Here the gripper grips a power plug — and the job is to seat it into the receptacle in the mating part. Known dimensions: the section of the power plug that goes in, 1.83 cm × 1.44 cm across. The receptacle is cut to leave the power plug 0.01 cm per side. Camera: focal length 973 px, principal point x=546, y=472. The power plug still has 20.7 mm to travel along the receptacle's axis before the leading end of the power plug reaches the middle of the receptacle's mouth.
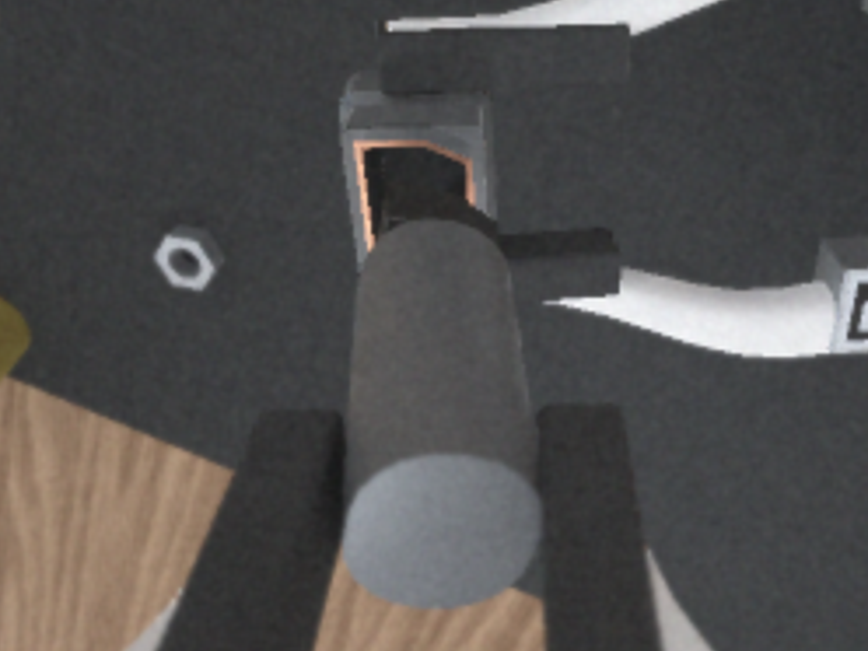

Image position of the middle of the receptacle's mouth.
x=418, y=208
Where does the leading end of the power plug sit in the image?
x=431, y=254
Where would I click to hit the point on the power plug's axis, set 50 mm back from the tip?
x=442, y=534
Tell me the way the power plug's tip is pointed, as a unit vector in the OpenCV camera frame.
[-0.11, -0.68, 0.73]
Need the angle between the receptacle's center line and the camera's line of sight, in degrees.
23.1 degrees
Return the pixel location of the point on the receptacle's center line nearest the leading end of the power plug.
x=412, y=272
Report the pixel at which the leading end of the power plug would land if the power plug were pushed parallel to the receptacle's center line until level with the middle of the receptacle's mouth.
x=435, y=192
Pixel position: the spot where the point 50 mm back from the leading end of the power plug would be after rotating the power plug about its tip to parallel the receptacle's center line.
x=414, y=501
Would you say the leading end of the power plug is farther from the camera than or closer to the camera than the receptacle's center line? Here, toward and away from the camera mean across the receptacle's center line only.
Closer
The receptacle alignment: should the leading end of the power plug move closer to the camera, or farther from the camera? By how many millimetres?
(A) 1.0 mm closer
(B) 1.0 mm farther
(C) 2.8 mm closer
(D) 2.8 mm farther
D
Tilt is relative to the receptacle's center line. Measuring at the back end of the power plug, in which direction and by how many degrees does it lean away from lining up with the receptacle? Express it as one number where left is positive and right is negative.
-3.3°
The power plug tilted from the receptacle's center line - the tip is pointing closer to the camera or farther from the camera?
Closer
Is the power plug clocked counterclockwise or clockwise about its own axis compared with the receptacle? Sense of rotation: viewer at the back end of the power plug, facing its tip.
Clockwise
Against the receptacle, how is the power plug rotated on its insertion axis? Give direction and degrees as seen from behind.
Clockwise 16.1°
